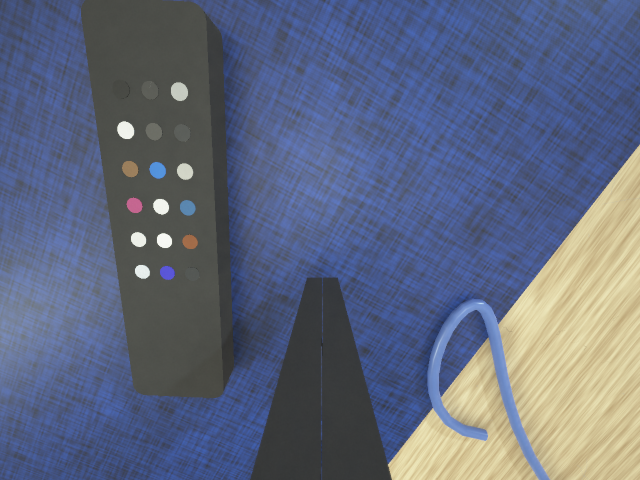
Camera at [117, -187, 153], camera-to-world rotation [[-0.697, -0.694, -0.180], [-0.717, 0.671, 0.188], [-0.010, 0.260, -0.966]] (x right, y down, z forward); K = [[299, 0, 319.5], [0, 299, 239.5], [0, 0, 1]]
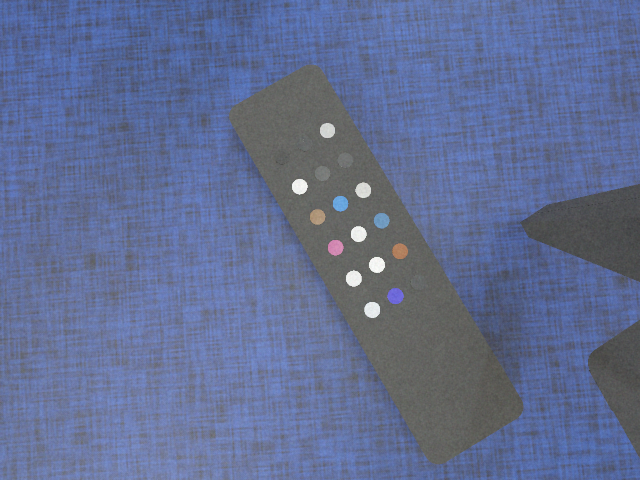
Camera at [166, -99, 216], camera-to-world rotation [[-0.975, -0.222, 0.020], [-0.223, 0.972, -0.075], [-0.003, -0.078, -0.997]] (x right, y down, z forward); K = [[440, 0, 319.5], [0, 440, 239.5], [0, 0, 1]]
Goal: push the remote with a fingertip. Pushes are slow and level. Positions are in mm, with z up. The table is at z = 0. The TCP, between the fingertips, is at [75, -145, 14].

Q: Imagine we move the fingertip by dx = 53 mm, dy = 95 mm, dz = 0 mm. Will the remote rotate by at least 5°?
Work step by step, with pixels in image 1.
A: The push goes from [322, 282] to [124, 330].
In image 1, it goes mostly left.
The center of mass is at [173, 227].
The push's line passes below the center of mass.
Pushing left, below the center of mass, turns it clockwise.
Answer: Yes.
